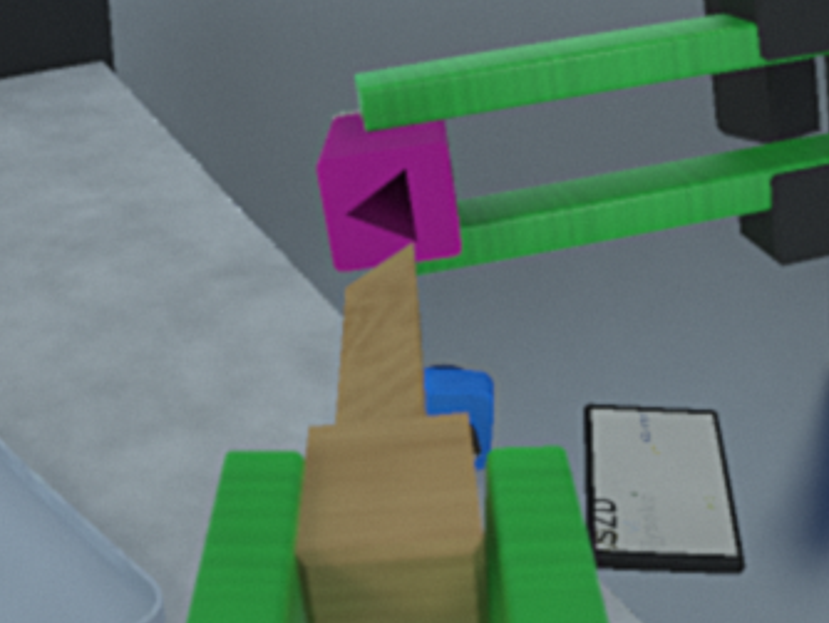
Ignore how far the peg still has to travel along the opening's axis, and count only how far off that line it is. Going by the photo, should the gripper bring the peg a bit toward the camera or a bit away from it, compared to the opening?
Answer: A bit toward the camera, 6 mm.
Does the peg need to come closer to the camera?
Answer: Yes.
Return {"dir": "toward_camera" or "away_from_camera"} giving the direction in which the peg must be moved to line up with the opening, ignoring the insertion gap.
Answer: {"dir": "toward_camera"}
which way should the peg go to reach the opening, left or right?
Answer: left
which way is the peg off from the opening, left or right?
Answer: right
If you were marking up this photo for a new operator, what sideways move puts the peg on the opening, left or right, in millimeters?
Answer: Left, 1 mm
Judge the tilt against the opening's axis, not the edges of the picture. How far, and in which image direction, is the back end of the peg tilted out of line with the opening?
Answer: 2° to the right
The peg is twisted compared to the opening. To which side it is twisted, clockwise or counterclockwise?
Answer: Clockwise
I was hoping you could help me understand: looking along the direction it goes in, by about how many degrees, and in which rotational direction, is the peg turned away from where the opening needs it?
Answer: 3° clockwise
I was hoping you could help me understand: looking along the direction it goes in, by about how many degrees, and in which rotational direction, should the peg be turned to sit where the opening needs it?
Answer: 3° counterclockwise
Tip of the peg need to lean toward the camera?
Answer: No
